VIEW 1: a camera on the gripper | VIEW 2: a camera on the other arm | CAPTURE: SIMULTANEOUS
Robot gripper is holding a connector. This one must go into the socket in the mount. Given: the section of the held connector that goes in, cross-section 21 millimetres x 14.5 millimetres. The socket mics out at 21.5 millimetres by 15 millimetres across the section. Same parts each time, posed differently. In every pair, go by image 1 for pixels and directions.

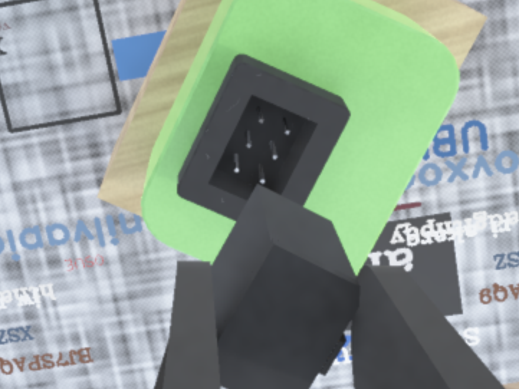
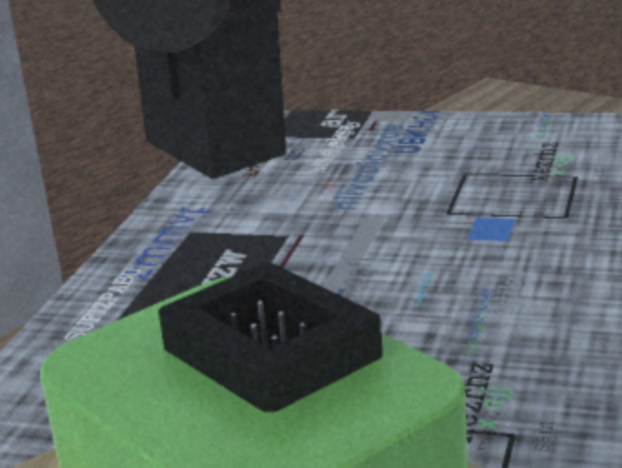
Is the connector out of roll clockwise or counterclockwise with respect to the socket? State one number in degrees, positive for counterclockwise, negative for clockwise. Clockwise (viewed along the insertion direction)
-3

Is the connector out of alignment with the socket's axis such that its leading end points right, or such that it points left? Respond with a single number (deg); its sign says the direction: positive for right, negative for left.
-2

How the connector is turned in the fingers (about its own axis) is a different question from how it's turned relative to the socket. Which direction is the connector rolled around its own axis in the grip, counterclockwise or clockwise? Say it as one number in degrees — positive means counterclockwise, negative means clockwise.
-26

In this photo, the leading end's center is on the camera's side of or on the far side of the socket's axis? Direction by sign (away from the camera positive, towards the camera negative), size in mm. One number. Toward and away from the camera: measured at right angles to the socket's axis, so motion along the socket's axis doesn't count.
7

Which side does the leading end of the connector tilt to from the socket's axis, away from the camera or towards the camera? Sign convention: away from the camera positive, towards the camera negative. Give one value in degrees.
2
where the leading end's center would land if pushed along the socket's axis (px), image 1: (255, 185)

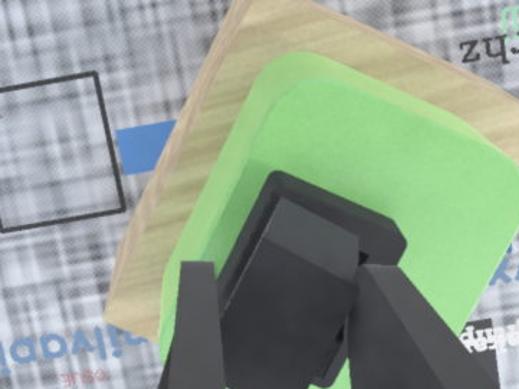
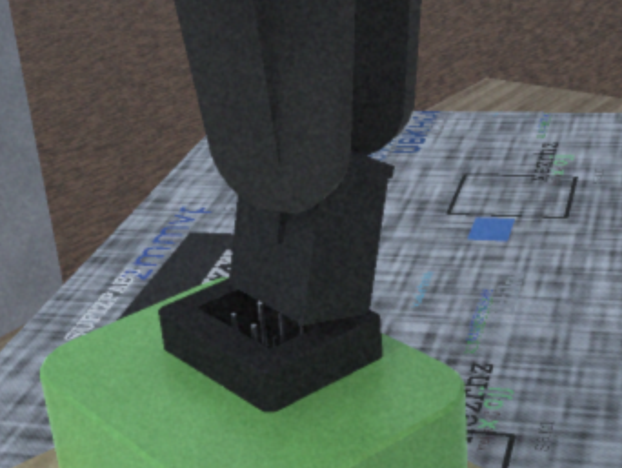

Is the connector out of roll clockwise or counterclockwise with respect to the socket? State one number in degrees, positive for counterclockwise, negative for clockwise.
0

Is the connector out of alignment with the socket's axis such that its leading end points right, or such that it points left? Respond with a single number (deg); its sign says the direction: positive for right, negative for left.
10

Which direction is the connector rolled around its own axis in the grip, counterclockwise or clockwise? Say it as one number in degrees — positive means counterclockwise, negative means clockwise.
-24

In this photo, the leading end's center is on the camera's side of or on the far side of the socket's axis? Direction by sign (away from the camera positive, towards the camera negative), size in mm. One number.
-6

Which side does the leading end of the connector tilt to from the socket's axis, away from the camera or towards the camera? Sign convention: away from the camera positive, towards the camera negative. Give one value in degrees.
10
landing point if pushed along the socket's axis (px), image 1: (291, 263)
